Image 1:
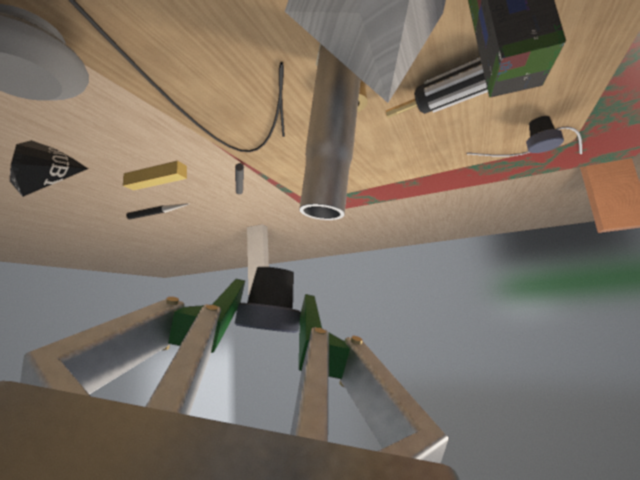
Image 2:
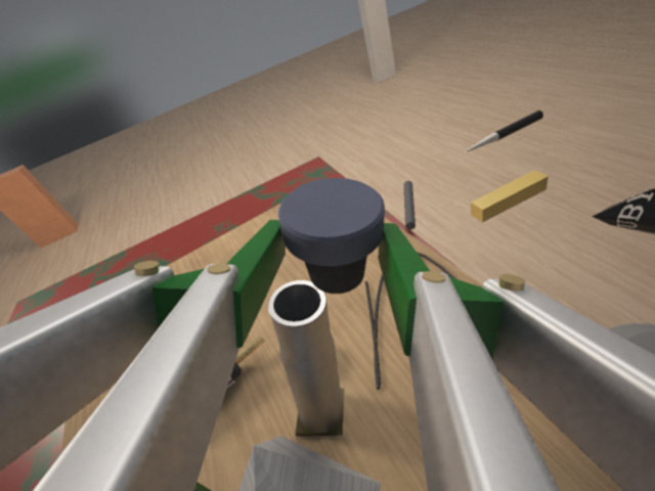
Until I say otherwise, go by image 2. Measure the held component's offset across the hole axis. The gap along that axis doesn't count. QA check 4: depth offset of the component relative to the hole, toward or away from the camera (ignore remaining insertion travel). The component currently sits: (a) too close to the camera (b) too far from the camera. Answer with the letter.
a
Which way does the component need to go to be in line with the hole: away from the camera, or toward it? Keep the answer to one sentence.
It needs to go away from the camera.
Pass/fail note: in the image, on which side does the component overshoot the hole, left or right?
Right
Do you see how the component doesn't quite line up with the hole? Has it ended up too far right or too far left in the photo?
It's ended up too far right.
